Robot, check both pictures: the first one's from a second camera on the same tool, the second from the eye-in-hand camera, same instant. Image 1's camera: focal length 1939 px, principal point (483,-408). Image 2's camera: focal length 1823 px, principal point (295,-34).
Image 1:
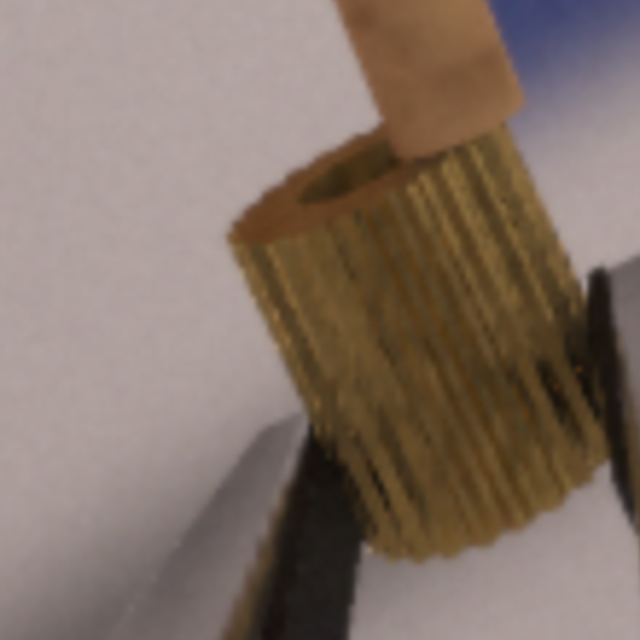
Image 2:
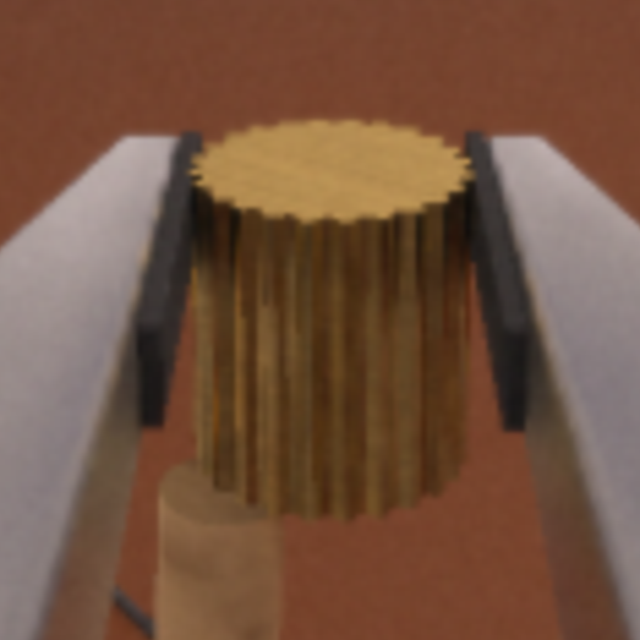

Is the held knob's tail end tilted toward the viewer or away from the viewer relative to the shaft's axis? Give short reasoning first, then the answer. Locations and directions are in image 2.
If it were straight, the held knob would be seen about 59° from end-on
It's seen about 60° from end-on
Its tail end leans 60 - 59 = 1° away from the viewer, so its leading end points toward the viewer
So: away
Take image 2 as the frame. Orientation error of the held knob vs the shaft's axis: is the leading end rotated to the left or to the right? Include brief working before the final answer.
Leading end at (331,448)
10 mm back along its center line: (331,310)
If it were straight, that would be at (338,313)
The difference has a component of 7.4 px to the left
At about 15.36 px/mm, that's 7.4 / 15.36 = 0.5 mm
Its tail end leans asin(0.5 / 10) = 3° that way, so its leading end points to the right
So: right
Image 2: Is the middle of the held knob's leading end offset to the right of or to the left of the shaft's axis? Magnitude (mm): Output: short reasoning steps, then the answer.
Leading end at (331,448), shaft at (223,489)
Gap along the axis ≈ 0.9 mm
Pushed straight on, it lands at (330,460)
Its miss has a component of 106.2 px to the right
Scale that way ≈ 15.22 px/mm
Offset = 106.2 / 15.22 = 7.0 mm
So: right, 7.0 mm
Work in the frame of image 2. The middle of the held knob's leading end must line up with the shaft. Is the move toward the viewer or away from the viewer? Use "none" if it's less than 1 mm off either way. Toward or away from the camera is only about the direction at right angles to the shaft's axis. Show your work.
Image 2: leading end at (331,448), shaft at (223,489)
Image 1: leading end at (361,168), shaft at (460,127)
Let g be the gap along the axis, d the offset away from image 2's camera, and s the offset to the right in image 2
s ≈ 7.0 mm
In image 2 it looks 2.8 mm out along the axis: 0.84 g + 0.54 d - 0.02 s = 2.8
In image 1 it looks -0.1 mm out along the axis: 0.98 g - 0.21 d - 0.03 s = -0.1
Solving: g = 1.0 mm, d = 4.0 mm
So: toward
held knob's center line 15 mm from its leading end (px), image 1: (466,393)
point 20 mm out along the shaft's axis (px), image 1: (590,449)
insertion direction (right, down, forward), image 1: [-0.38, -0.93, 0.03]
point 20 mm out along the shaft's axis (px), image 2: (233,204)
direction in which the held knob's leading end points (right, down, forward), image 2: [0.01, 0.97, 0.25]
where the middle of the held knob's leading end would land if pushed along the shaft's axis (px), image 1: (356,153)
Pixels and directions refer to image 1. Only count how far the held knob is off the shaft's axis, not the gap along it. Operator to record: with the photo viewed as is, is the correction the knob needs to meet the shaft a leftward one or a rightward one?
Rightward
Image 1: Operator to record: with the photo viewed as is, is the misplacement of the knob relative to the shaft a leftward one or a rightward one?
Leftward
